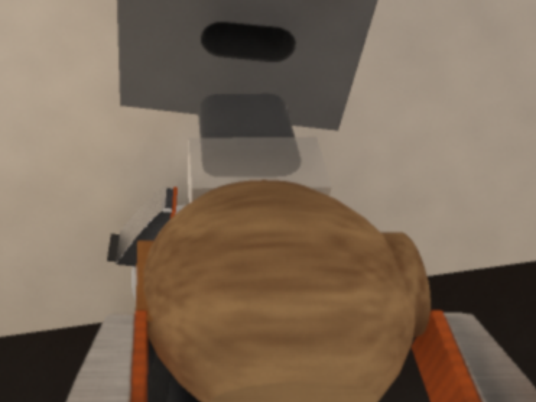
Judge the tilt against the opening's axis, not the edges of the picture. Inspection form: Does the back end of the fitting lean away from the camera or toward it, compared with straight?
The back end leans 2° away from the camera.

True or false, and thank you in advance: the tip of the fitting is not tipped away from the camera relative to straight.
True

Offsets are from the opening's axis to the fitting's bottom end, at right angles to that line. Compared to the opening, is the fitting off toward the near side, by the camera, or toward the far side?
Toward the far side, 12.1 mm.

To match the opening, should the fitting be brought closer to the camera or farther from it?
Closer

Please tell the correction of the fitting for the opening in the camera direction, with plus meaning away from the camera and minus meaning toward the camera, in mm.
-12.1 mm

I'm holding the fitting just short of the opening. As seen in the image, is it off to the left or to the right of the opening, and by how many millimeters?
To the left, 1.0 mm

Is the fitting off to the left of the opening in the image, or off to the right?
It's off to the left.

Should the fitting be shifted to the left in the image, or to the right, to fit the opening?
It should be shifted to the right.

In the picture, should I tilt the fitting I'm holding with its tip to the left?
No
